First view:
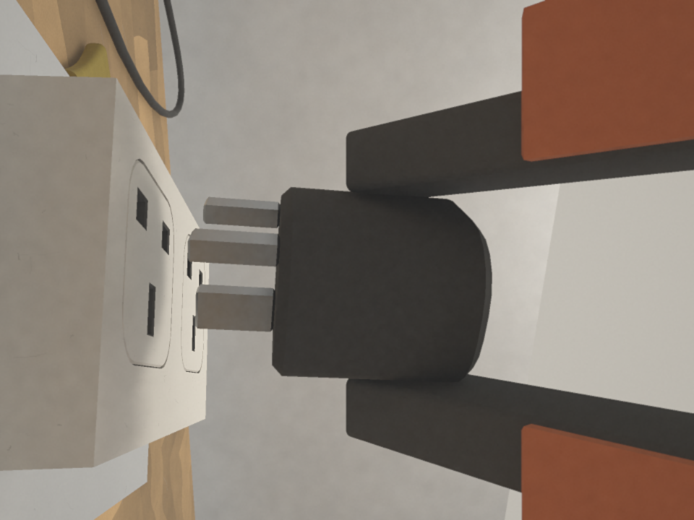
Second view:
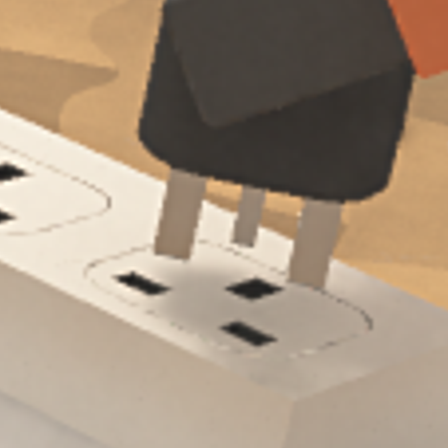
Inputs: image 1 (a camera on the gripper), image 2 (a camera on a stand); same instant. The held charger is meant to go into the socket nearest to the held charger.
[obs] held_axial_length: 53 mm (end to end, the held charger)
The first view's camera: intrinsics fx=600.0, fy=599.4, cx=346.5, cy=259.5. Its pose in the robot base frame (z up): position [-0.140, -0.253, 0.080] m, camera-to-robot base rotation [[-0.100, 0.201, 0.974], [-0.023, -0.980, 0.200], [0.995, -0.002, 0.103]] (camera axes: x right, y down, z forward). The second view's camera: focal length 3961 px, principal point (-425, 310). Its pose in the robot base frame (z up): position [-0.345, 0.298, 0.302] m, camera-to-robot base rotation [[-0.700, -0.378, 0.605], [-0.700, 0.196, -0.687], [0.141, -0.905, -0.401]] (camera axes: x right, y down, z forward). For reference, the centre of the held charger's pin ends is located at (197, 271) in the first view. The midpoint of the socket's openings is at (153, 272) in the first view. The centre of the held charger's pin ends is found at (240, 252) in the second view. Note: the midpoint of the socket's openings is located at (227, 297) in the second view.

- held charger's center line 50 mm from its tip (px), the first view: (443, 285)
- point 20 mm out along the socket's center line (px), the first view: (256, 271)
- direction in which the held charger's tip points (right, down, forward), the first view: [-0.99, -0.06, -0.13]
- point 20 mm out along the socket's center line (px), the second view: (253, 188)
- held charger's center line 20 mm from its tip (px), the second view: (266, 139)
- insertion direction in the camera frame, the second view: [-0.14, 0.90, 0.40]
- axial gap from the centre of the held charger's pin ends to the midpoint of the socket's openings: 9 mm
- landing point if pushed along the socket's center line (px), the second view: (230, 298)
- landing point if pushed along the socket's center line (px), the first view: (152, 271)

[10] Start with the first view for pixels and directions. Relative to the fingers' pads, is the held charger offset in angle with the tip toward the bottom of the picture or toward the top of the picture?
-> up

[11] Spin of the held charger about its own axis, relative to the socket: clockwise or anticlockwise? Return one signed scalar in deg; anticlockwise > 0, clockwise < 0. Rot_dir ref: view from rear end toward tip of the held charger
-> 32

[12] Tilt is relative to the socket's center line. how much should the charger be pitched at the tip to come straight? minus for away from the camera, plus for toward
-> -2°

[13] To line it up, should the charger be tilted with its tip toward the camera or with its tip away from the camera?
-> Tilt it 2° with its tip away from the camera.

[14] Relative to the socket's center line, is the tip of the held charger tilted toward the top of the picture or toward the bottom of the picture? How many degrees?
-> up, 4 degrees
